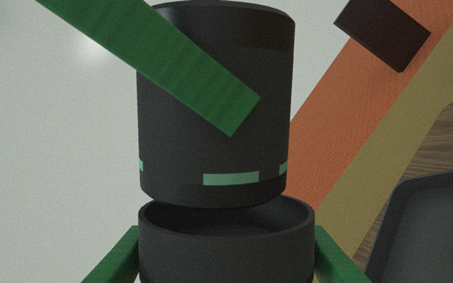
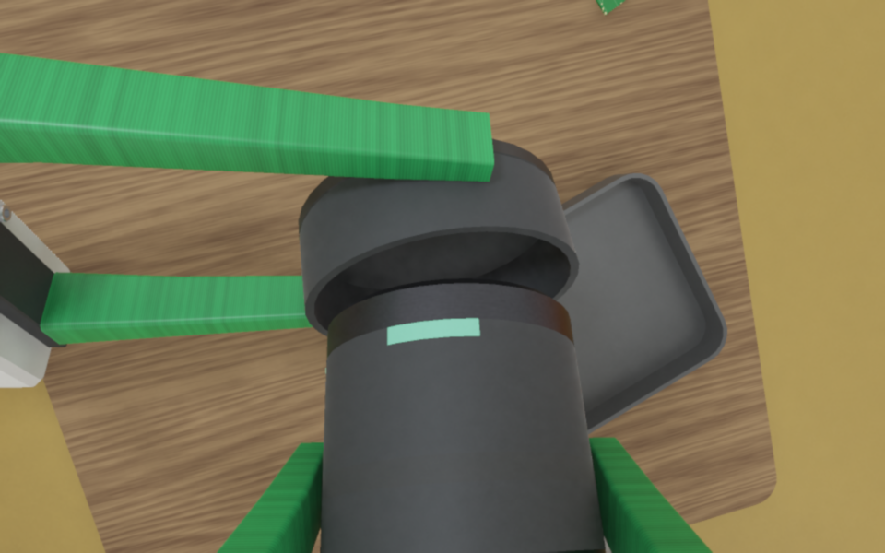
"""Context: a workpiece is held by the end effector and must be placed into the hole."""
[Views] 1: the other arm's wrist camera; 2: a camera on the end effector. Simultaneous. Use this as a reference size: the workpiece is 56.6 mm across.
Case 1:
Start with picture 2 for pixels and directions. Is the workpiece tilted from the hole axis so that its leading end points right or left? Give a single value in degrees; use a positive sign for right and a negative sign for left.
6.9

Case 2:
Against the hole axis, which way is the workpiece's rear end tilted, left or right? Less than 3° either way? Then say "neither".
left

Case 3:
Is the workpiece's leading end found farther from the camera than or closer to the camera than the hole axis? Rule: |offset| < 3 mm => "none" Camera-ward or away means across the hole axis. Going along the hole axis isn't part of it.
closer

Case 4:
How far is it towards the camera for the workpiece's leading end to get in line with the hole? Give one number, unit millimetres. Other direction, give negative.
-5.2
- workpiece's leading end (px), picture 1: (213, 184)
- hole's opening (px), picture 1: (226, 207)
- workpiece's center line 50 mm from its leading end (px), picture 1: (215, 55)
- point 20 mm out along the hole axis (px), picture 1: (226, 157)
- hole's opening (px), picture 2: (444, 298)
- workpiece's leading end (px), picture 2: (448, 325)
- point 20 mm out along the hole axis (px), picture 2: (458, 374)
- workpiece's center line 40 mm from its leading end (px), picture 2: (459, 504)
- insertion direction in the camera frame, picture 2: [-0.17, -0.89, 0.43]
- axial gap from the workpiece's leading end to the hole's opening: 9.3 mm
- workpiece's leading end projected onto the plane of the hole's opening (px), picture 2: (442, 290)
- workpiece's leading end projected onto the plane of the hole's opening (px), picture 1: (213, 207)

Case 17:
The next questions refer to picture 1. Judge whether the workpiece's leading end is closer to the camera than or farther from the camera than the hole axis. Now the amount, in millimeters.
closer, 1.0 mm

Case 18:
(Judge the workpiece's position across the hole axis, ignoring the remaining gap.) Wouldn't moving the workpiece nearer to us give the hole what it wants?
No
